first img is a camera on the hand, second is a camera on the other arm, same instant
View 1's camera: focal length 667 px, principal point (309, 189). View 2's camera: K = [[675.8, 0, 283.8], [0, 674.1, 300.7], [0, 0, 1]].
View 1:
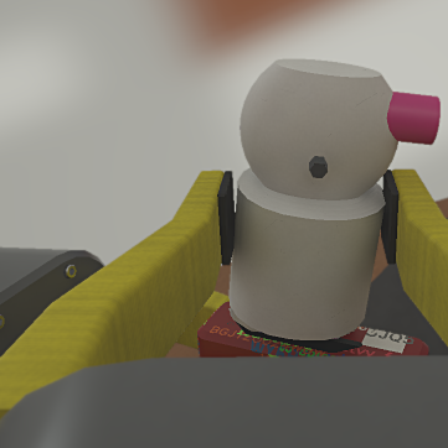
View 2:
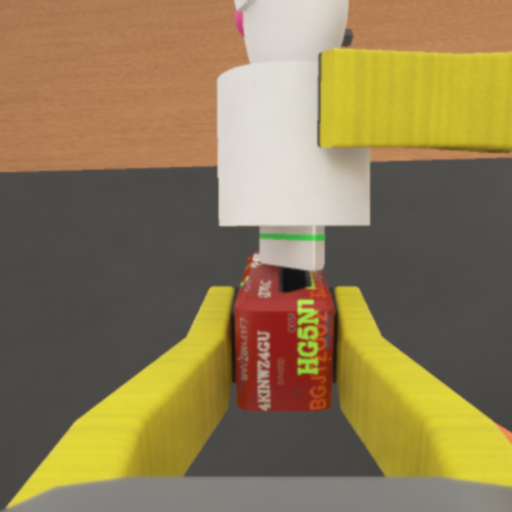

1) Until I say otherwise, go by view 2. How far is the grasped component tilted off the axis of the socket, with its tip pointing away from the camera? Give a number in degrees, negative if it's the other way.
-7
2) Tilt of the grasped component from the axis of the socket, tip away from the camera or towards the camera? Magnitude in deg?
Towards, 7°
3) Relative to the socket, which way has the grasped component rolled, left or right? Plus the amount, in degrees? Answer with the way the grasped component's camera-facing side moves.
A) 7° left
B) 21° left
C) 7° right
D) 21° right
D
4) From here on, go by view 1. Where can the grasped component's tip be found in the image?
(293, 329)
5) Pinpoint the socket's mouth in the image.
(293, 336)
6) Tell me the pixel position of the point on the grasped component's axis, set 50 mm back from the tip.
(315, 163)
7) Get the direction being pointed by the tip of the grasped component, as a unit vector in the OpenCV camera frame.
[-0.12, 0.90, 0.41]
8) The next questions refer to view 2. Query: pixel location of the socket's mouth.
(294, 275)
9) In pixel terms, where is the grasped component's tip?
(294, 266)
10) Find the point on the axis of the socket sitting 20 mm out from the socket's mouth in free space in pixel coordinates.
(294, 191)
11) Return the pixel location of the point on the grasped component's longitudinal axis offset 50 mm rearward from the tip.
(293, 51)
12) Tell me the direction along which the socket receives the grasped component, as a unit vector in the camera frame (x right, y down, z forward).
[0.00, 0.97, 0.24]
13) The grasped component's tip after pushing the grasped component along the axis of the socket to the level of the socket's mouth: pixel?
(294, 274)
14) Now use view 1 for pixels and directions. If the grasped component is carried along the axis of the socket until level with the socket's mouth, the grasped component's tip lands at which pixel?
(294, 336)
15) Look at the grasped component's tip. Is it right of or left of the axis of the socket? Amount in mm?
Right, 0.2 mm
